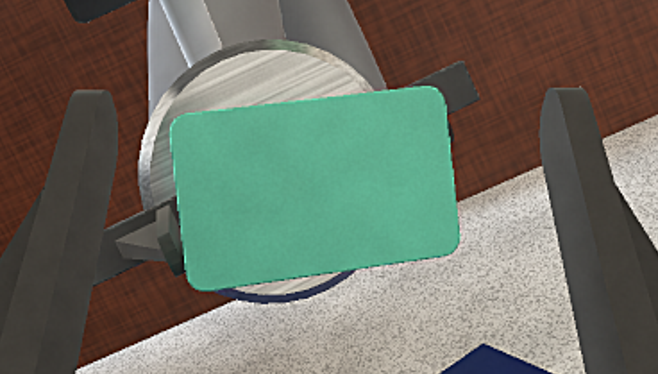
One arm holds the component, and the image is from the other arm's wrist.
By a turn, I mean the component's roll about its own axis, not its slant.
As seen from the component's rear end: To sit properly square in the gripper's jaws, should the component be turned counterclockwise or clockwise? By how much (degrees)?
18° clockwise
